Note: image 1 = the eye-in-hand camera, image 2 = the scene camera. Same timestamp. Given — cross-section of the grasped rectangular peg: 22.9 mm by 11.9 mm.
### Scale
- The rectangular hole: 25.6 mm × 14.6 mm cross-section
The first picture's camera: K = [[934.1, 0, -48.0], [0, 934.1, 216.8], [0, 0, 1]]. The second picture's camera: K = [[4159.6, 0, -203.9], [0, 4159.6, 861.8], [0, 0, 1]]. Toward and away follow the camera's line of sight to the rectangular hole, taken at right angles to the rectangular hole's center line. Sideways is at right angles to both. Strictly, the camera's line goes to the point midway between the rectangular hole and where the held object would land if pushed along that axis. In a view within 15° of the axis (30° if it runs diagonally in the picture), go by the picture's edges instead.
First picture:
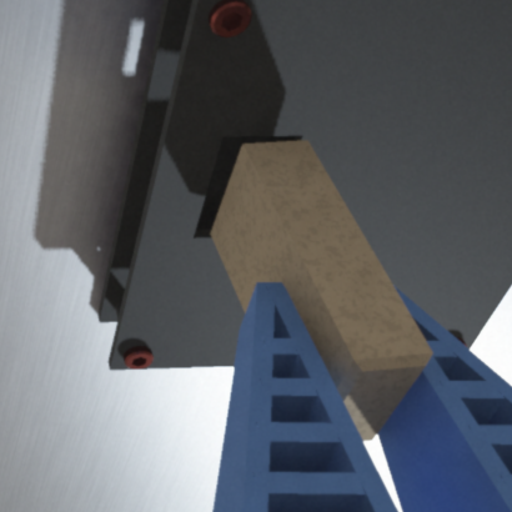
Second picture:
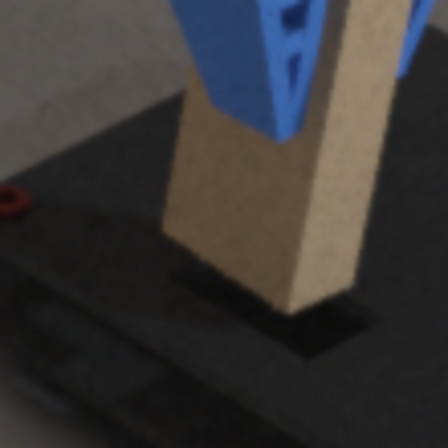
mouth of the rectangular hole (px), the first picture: (245, 189)
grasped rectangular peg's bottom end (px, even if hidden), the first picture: (254, 184)
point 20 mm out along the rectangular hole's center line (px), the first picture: (278, 267)
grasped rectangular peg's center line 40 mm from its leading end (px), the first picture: (346, 365)
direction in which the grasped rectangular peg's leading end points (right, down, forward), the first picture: [-0.13, -0.72, 0.68]
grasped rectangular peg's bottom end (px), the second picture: (254, 265)
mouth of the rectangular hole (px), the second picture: (275, 297)
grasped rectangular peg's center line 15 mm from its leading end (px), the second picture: (273, 165)
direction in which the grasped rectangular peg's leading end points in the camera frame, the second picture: [-0.09, 0.75, 0.66]
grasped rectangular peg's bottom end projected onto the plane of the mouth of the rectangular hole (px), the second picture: (252, 284)
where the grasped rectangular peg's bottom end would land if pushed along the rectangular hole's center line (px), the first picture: (249, 173)
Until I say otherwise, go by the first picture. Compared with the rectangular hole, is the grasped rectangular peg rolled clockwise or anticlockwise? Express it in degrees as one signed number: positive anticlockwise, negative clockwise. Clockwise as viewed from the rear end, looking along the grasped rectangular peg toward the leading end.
-1
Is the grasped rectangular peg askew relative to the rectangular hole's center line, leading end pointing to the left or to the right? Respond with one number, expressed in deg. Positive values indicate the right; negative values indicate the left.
-3
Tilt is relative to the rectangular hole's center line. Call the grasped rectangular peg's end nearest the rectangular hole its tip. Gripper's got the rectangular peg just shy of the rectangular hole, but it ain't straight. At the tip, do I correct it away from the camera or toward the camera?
Away
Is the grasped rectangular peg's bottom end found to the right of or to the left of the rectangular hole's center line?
right
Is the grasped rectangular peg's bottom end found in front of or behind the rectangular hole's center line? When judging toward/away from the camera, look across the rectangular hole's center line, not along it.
in front
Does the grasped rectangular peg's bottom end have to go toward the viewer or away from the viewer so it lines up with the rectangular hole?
away
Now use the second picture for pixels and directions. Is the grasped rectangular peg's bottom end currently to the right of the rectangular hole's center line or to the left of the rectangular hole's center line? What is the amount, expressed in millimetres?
left, 3.0 mm
